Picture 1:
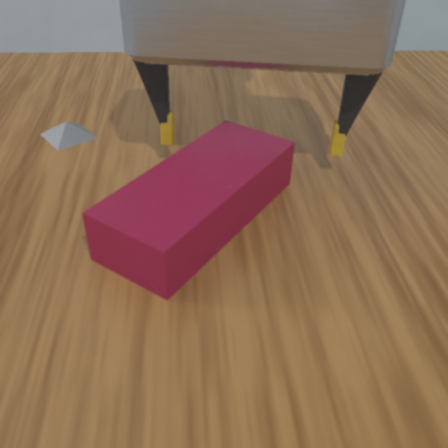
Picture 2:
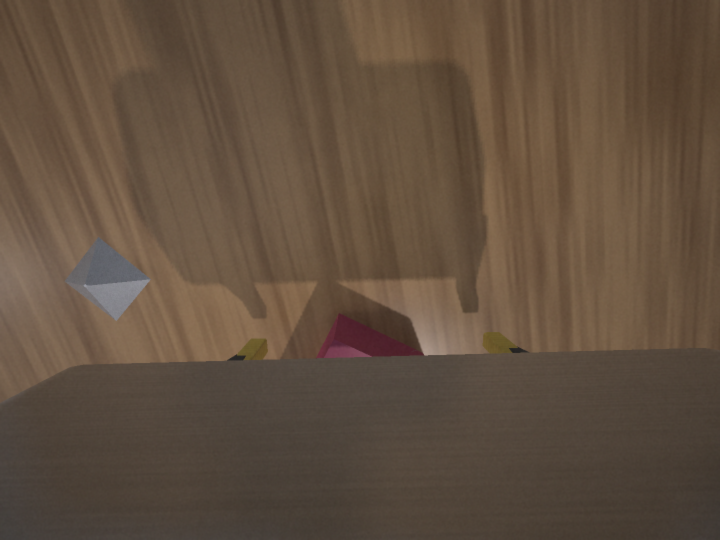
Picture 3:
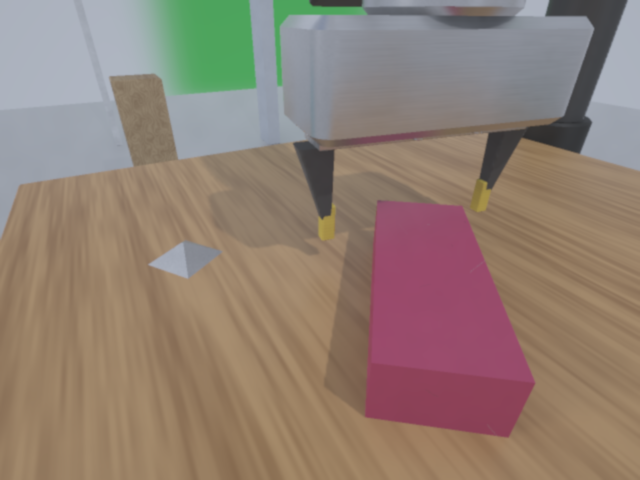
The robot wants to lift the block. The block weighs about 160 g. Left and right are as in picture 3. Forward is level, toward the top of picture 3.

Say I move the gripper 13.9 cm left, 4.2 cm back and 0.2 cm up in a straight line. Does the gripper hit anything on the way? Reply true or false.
true
